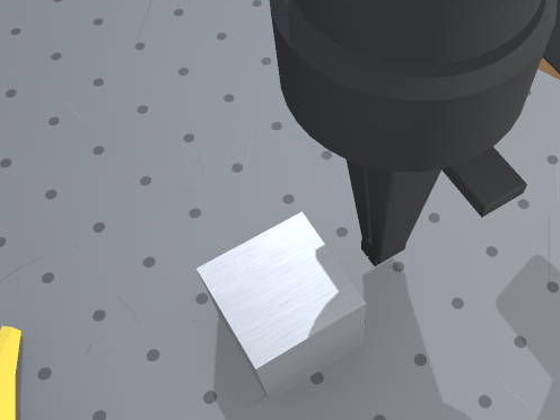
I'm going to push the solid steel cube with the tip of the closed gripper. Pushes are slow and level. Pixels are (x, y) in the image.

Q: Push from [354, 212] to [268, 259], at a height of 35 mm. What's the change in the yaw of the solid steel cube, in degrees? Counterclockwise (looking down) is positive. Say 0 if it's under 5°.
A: 32

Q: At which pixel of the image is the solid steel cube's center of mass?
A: [285, 308]

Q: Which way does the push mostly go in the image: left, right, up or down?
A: left
